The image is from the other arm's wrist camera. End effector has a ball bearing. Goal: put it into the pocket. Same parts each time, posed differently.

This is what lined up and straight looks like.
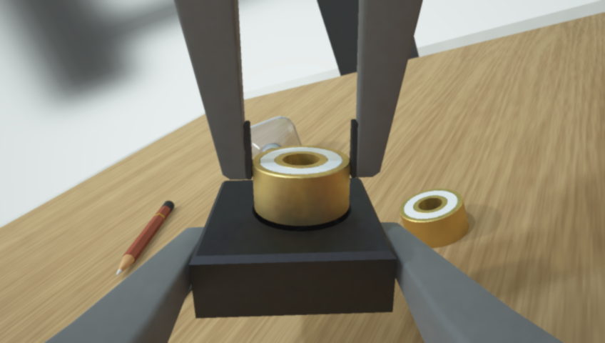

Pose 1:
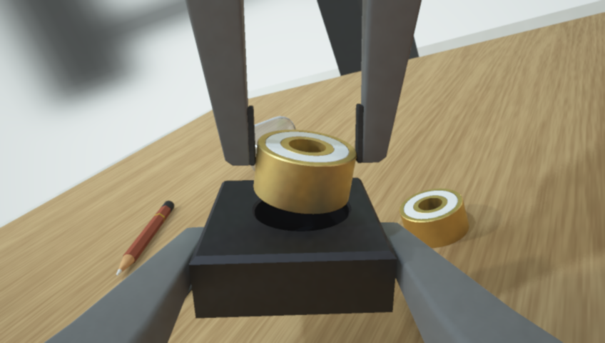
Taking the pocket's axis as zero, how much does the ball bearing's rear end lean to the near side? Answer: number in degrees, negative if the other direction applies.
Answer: 3
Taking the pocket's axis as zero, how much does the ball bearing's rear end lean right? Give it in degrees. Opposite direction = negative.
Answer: 8
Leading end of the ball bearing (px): (301, 189)

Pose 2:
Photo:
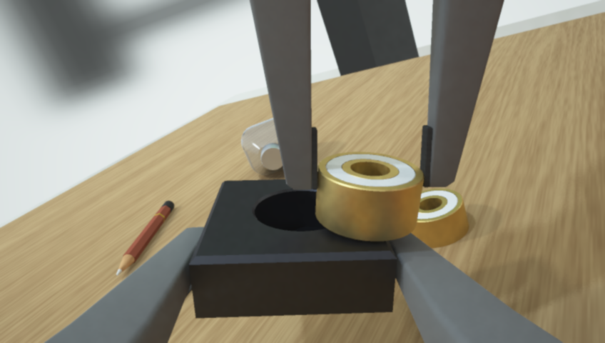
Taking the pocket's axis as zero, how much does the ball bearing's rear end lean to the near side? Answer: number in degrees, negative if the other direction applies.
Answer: 1
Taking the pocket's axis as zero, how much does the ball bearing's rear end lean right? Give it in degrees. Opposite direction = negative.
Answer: 3
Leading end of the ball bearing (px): (365, 214)

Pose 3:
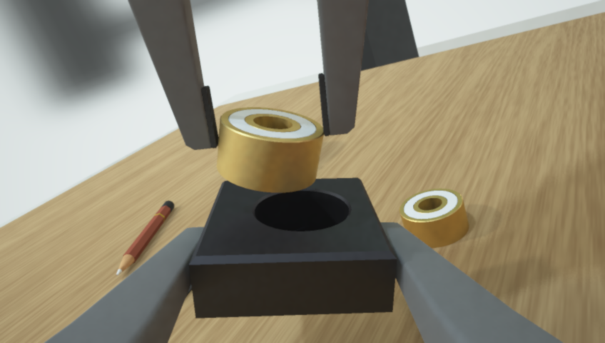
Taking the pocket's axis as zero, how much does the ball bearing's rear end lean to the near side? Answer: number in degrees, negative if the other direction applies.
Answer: 4
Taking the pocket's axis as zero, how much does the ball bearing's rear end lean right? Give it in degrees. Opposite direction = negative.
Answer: 9
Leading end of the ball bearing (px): (267, 169)

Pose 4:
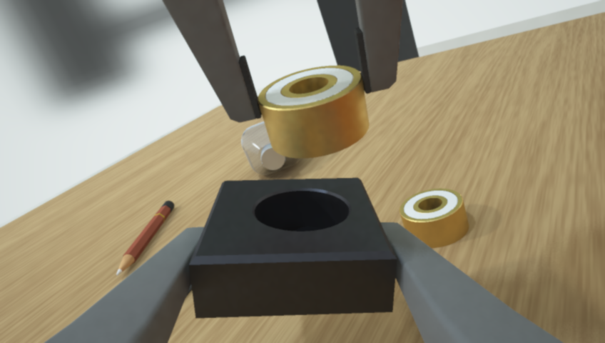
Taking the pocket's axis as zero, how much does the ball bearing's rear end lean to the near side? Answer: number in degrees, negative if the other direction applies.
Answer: 12
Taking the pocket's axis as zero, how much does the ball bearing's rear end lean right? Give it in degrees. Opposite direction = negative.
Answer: -12
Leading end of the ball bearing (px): (319, 131)
